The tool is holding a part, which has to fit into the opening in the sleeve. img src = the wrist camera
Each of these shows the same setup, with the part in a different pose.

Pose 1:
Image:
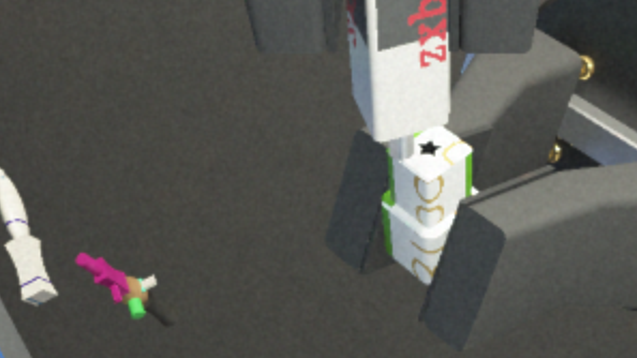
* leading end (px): (402, 156)
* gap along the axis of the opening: 2.7 mm

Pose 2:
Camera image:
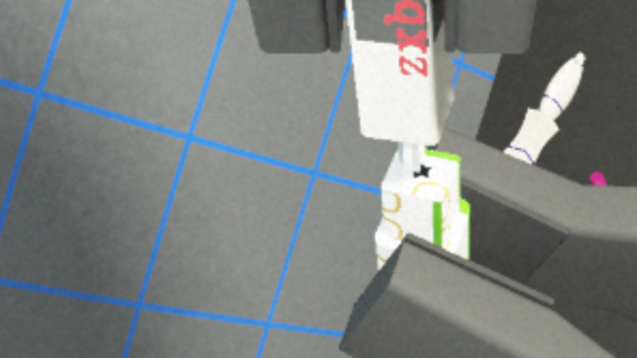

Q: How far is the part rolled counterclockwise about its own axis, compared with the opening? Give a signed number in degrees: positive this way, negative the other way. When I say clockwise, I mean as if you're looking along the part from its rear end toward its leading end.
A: 3
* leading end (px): (412, 167)
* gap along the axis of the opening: 1.1 mm

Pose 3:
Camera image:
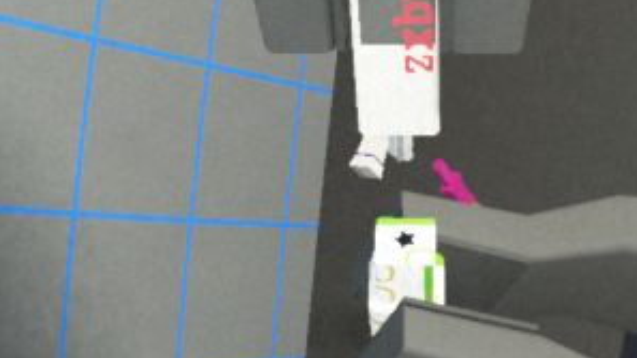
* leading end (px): (402, 156)
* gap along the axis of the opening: 19.9 mm

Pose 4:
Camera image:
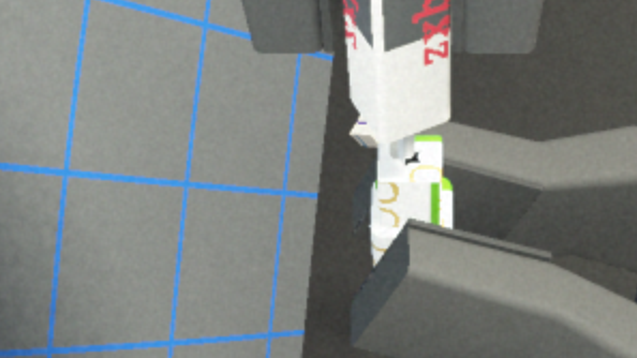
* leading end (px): (402, 156)
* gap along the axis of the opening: 3.0 mm

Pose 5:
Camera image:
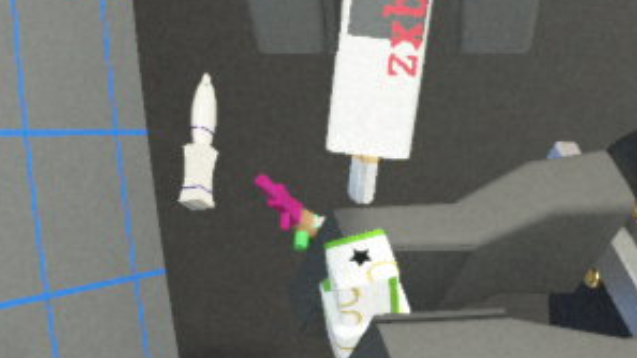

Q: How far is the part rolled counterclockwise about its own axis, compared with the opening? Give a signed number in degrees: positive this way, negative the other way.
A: -18
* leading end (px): (361, 199)
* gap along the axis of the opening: 17.5 mm

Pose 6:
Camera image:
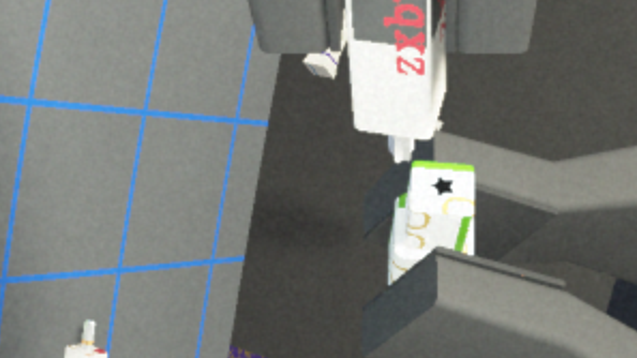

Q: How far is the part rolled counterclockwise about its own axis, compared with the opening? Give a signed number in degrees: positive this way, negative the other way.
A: -11
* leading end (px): (402, 156)
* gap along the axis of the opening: 6.5 mm

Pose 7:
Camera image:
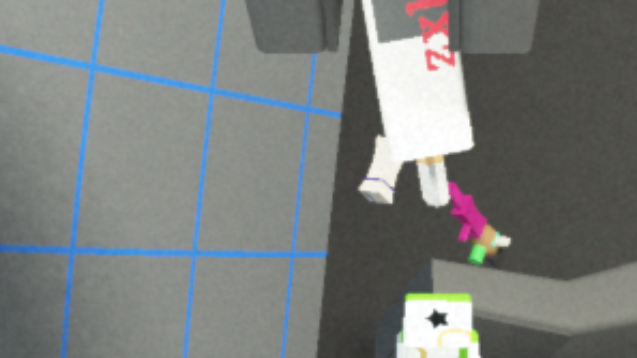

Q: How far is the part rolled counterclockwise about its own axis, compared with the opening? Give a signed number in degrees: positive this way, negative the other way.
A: 9
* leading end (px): (438, 202)
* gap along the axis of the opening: 16.1 mm

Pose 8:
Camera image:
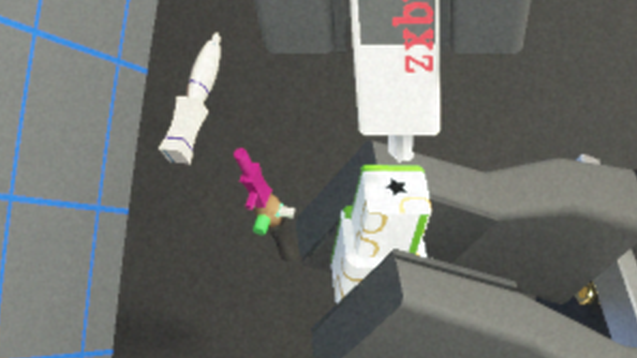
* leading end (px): (402, 156)
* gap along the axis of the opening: 5.7 mm
